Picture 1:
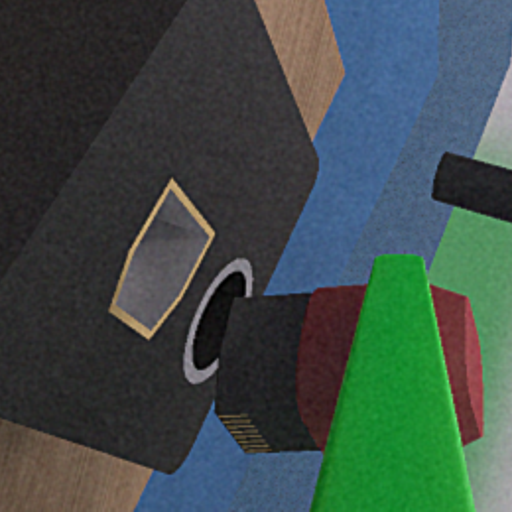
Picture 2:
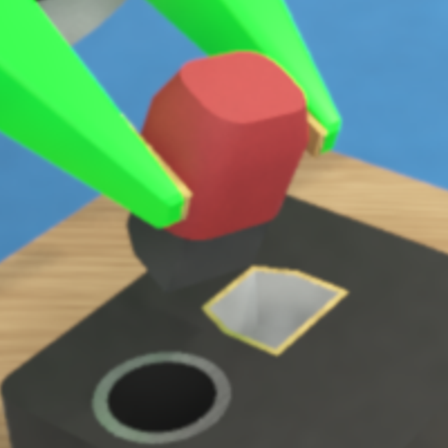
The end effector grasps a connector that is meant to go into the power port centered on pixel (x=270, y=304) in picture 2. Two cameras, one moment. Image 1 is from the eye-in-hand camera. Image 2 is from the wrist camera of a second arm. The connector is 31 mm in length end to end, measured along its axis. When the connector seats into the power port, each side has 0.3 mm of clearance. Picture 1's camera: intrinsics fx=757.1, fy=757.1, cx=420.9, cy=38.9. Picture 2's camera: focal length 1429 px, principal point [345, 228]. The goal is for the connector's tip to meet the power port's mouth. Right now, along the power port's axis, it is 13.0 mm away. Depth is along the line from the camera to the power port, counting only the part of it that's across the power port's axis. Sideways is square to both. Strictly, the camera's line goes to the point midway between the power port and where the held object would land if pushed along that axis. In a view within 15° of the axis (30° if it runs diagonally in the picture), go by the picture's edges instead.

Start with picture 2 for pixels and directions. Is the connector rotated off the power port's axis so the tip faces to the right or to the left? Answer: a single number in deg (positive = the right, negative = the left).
-20
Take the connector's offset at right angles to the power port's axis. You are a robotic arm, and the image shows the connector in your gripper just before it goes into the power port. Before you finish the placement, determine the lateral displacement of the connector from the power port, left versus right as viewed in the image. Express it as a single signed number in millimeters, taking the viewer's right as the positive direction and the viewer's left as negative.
-12.6 mm
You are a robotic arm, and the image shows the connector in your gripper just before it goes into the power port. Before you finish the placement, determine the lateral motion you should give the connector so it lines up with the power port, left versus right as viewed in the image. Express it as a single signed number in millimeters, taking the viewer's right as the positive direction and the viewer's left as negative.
+12.6 mm
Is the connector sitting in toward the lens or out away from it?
in
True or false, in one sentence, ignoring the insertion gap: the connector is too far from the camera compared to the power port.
False, it is not too far from the camera.
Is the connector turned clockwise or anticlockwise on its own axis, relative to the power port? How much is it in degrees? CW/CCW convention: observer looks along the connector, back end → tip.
14 degrees clockwise
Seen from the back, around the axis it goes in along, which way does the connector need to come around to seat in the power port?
Counterclockwise
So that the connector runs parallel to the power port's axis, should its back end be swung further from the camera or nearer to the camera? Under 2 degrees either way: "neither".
Further
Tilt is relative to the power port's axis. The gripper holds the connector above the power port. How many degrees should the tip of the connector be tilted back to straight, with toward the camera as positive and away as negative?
+9°
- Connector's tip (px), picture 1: [241, 379]
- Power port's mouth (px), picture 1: [163, 264]
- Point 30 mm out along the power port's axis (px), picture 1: [375, 340]
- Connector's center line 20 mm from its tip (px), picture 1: [390, 371]
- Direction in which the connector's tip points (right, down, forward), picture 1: [-0.98, 0.12, 0.14]
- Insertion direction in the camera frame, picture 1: [-0.94, -0.23, 0.25]
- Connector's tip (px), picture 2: [182, 248]
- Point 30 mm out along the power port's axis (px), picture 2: [261, 137]
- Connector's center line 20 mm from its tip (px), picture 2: [221, 146]
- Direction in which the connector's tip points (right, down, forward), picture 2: [-0.34, 0.71, 0.61]
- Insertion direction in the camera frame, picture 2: [0.01, 0.83, 0.56]
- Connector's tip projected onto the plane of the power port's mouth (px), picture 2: [188, 318]
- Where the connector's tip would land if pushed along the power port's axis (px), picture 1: [156, 346]
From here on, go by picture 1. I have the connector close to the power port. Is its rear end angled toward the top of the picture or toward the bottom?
Top
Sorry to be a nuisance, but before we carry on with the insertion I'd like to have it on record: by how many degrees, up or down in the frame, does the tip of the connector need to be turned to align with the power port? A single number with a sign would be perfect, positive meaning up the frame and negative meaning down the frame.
+21°
